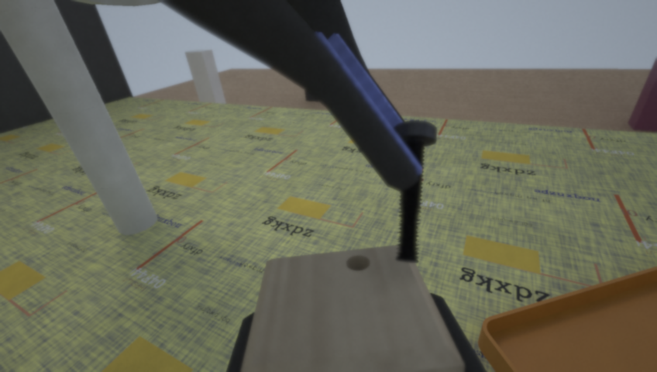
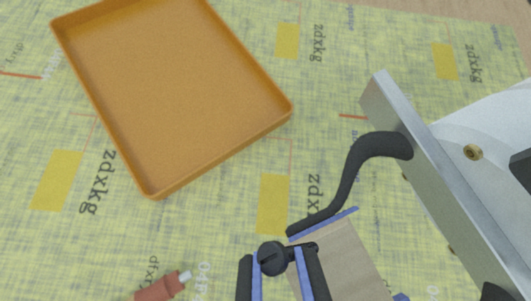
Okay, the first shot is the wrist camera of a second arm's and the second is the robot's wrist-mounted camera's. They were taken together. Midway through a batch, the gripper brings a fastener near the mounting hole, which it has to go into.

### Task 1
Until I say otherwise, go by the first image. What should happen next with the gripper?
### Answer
Tilt the fastener's back end 6° to the left and 33° nearer to the camera, pivoting on its tip. Shift the fastener 9 mm to the left and 3 mm further from the camera. Then guide it straight in.
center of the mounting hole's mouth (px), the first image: (358, 262)
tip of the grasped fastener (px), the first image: (406, 261)
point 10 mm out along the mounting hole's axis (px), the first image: (354, 216)
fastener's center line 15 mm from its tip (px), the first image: (411, 174)
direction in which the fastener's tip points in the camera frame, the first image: [-0.09, 0.99, -0.13]
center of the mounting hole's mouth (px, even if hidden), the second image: (309, 279)
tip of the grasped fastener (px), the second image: (313, 248)
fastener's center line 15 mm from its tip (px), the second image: (288, 254)
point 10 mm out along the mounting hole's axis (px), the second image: (314, 287)
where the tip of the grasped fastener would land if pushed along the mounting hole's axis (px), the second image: (311, 247)
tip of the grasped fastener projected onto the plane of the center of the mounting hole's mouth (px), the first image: (406, 275)

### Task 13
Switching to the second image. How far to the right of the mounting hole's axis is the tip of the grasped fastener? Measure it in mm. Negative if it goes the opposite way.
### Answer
+1

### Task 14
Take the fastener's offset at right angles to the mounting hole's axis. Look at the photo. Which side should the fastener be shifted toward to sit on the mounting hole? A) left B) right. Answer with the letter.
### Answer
A
